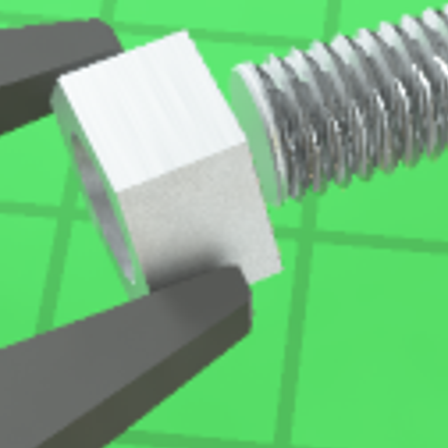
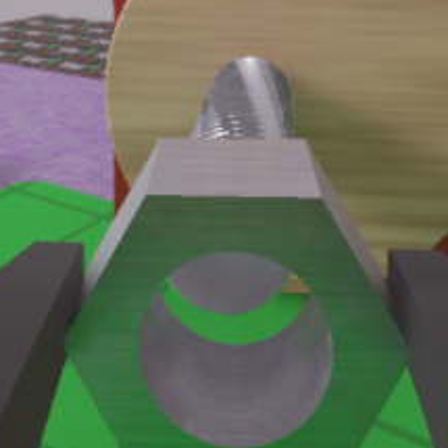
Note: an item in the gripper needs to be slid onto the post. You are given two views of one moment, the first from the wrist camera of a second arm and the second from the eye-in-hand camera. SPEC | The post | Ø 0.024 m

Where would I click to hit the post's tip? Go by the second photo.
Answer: (223, 244)
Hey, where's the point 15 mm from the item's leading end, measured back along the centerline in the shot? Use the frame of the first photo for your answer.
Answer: (135, 194)
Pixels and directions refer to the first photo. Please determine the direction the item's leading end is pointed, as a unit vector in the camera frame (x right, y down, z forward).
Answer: [0.91, -0.38, 0.19]
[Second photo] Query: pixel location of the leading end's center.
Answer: (233, 263)
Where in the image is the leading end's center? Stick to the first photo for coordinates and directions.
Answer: (224, 159)
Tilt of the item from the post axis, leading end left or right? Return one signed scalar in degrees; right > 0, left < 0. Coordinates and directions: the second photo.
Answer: -5
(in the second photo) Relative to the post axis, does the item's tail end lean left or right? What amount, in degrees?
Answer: 5° right
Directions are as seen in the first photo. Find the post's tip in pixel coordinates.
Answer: (252, 138)
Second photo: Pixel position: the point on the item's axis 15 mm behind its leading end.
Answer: (234, 323)
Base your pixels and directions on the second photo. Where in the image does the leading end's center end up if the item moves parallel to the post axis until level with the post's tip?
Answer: (236, 247)
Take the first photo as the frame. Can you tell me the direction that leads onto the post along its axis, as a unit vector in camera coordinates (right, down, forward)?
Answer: [0.94, -0.30, 0.19]
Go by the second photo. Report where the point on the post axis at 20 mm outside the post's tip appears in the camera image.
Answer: (210, 313)
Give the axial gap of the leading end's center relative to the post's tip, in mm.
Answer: 5.4
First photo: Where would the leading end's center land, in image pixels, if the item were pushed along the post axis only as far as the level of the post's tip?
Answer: (257, 149)
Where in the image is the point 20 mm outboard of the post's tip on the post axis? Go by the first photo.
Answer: (130, 174)
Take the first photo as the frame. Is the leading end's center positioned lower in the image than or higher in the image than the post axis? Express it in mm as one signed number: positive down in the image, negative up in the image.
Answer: 1.8
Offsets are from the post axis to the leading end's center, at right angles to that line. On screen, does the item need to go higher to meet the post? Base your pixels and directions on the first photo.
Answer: Yes
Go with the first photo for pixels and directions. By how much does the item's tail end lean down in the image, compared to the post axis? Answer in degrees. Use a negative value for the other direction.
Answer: 5
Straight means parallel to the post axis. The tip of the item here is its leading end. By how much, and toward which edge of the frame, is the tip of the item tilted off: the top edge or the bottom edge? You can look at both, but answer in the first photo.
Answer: 5° toward the top edge
